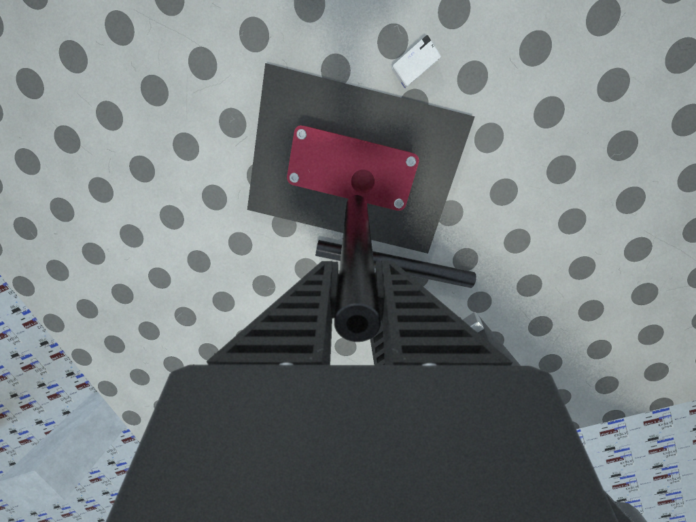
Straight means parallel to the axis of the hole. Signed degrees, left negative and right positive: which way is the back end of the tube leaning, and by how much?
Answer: +2°

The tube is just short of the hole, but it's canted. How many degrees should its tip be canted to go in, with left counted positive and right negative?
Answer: -2°

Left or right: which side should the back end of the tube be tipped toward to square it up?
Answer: Left

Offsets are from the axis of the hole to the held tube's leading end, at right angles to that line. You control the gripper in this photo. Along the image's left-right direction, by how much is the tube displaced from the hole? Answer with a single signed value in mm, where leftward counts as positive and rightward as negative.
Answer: +3.8 mm

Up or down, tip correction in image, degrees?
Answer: Down 4°

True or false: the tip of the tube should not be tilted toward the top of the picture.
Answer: True

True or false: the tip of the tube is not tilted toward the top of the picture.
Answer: False

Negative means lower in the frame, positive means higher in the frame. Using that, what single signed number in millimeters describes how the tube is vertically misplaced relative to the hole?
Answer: -14.3 mm

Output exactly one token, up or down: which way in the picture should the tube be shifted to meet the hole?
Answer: up
